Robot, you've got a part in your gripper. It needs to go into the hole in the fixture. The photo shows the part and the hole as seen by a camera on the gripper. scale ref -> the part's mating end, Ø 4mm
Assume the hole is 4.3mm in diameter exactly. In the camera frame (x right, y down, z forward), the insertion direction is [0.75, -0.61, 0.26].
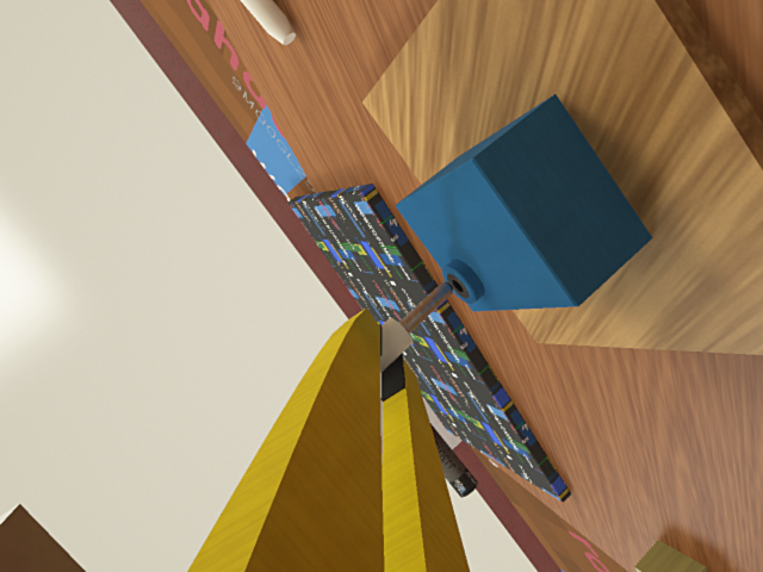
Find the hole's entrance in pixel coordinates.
(457, 286)
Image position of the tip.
(449, 286)
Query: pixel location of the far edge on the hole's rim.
(455, 287)
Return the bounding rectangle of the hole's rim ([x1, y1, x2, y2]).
[452, 279, 463, 292]
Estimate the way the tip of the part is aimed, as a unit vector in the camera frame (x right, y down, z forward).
[0.72, -0.64, 0.25]
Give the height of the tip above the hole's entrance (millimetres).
1 mm
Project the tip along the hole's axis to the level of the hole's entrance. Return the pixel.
(452, 283)
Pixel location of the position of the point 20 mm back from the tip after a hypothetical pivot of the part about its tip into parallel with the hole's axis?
(393, 332)
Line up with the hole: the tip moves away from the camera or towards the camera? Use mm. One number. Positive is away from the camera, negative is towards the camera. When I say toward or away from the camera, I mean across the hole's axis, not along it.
-2
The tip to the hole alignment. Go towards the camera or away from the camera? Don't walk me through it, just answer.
Towards
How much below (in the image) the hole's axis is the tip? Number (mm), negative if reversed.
-1
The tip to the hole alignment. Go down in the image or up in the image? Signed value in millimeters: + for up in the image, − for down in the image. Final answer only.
-1
